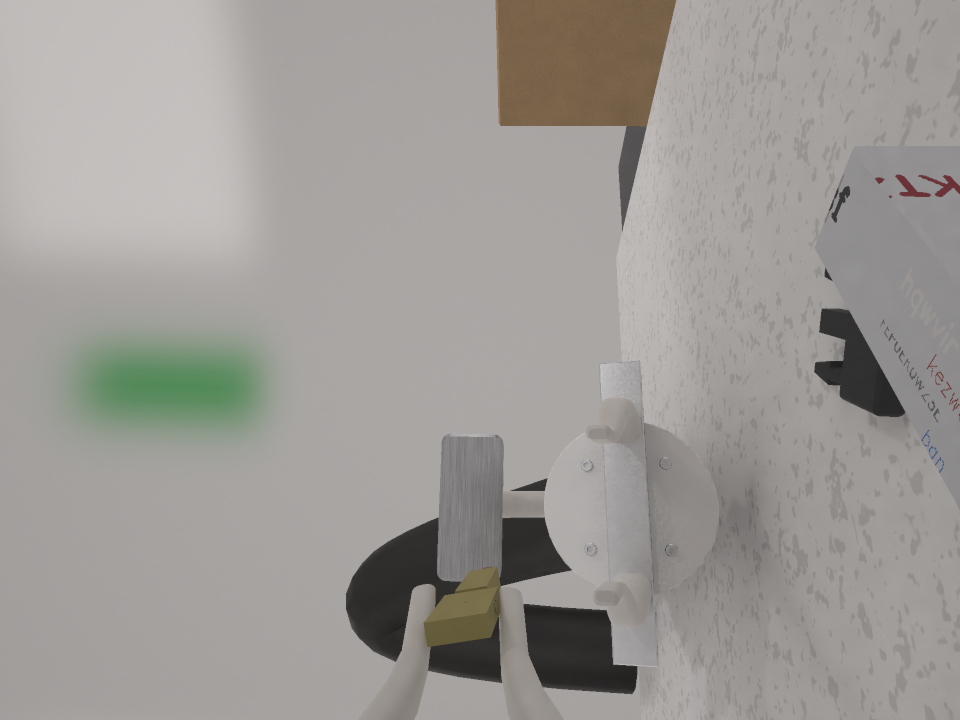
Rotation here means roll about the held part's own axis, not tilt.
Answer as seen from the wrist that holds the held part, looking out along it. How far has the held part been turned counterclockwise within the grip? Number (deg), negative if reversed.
12
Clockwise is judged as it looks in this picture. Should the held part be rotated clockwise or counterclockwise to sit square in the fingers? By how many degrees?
12° clockwise
